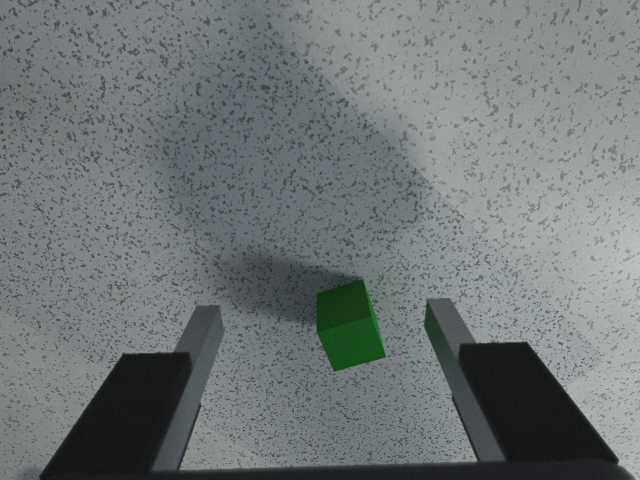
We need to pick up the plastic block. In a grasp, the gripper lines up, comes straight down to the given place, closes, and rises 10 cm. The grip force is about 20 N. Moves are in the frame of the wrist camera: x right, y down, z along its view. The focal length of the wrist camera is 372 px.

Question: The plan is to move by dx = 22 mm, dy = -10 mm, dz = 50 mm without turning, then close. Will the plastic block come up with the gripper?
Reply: No.
